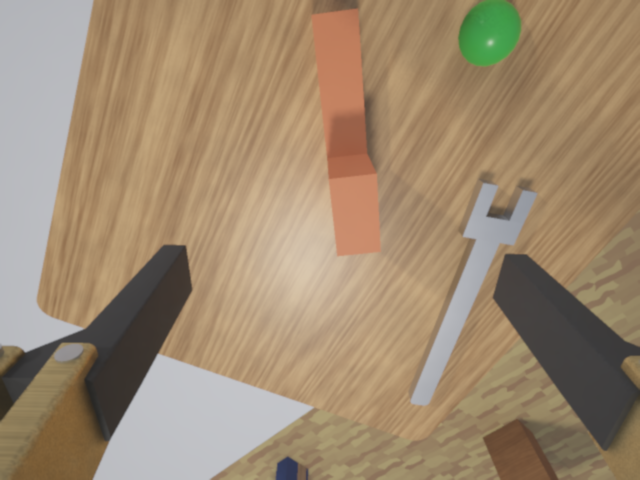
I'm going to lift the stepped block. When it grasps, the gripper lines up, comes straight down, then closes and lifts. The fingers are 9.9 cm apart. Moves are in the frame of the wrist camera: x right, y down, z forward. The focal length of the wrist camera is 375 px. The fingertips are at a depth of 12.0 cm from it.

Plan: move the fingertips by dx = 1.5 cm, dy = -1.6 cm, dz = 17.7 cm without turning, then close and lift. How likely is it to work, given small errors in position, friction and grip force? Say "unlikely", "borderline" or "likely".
borderline
